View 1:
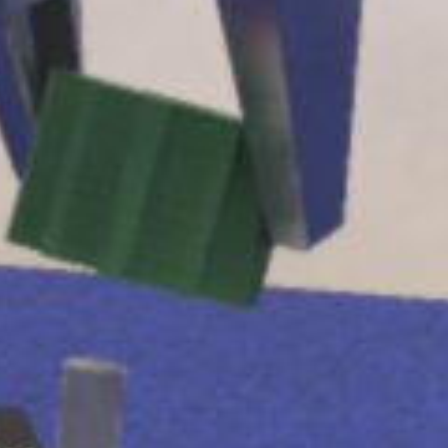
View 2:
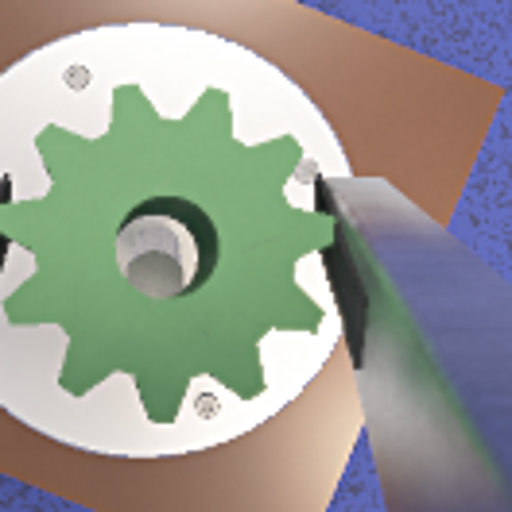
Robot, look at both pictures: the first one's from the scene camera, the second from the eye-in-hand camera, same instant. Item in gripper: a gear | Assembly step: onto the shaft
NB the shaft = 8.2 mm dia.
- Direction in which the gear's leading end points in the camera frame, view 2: [-0.06, 0.14, 0.99]
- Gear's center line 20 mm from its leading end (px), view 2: (165,248)
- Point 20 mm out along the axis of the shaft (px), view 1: (112,215)
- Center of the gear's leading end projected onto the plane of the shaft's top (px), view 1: (118,362)
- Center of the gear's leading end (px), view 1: (129,272)
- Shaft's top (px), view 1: (95,365)
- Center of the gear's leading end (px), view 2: (154,257)
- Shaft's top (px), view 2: (154,280)

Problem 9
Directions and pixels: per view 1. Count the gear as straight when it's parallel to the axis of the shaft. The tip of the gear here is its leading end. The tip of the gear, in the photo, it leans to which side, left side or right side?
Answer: left
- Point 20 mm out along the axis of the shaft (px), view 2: (153,305)

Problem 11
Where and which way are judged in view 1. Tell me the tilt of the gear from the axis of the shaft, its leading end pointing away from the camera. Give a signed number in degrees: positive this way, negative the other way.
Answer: -5

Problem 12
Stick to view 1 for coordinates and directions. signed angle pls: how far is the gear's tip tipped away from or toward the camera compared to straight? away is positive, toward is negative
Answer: -5°
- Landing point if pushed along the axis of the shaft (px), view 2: (155,246)

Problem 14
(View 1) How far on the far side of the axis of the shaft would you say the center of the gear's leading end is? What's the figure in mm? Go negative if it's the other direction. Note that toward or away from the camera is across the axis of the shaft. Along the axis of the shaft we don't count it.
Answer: 3.7

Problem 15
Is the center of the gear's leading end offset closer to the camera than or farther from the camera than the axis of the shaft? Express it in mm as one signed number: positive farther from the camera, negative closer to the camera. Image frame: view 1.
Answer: 3.7
